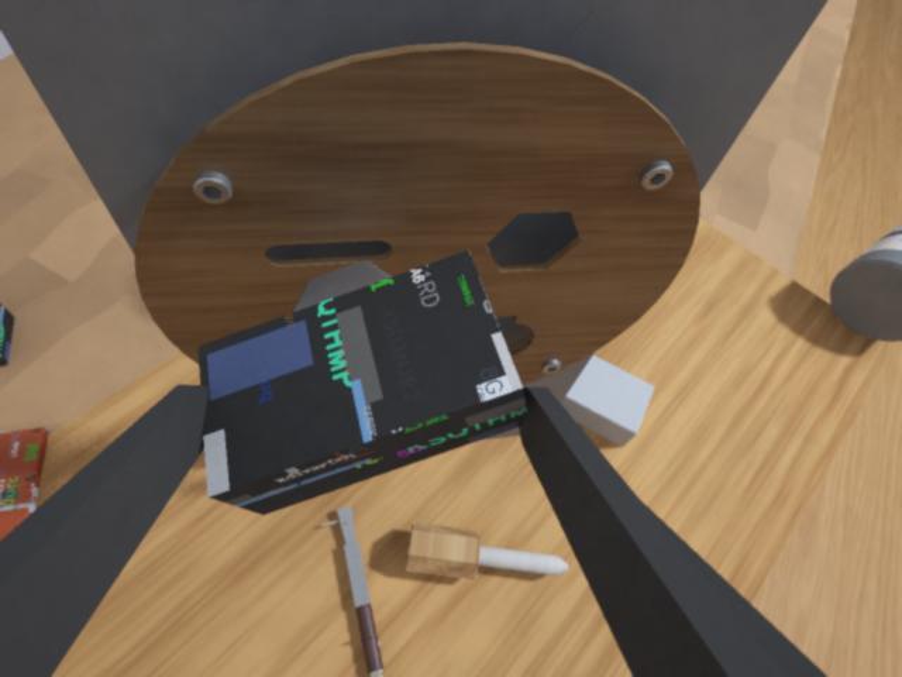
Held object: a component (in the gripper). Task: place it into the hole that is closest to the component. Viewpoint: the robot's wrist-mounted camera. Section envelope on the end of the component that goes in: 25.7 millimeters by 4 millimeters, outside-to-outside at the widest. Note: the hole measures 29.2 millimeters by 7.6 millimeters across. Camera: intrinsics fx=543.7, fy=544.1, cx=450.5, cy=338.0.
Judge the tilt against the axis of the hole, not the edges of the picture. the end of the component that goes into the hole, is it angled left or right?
left

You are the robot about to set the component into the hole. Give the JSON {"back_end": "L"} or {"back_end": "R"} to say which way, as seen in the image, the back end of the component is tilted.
{"back_end": "R"}

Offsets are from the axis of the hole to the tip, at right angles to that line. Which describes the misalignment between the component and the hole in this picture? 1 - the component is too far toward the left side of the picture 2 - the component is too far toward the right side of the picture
2

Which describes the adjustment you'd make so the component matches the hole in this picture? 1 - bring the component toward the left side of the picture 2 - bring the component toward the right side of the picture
1

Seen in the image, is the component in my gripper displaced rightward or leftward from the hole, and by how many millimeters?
Rightward, 1.5 mm

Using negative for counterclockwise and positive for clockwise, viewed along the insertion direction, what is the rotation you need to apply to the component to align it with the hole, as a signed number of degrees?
+17°

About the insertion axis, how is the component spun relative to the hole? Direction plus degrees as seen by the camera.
CCW 17°

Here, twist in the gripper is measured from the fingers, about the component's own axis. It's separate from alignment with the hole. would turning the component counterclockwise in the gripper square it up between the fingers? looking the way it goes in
no

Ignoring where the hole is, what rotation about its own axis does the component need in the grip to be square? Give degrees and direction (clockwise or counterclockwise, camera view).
17° clockwise
